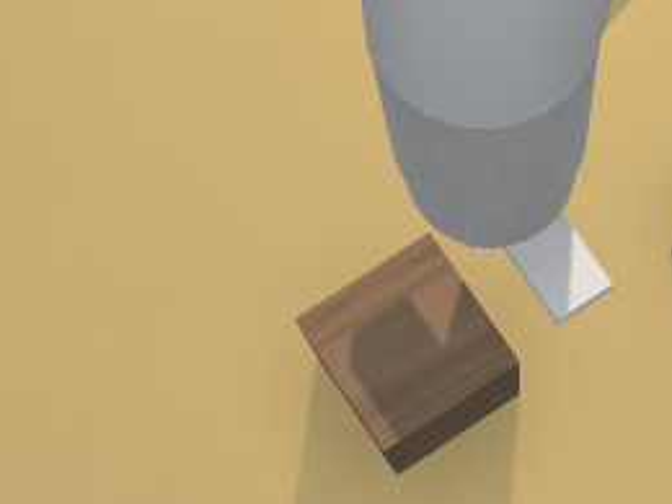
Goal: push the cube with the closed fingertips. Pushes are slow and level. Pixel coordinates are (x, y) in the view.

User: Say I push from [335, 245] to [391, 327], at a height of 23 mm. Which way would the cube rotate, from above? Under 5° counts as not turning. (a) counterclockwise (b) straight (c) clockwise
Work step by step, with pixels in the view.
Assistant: In the view, it goes mostly down.
The center of mass is at [412, 358]. Projected to the push's height, it's at [413, 362].
The push's line passes through the center of mass.
Pushing down, through the center of mass, slides it with almost no turn.
Answer: b
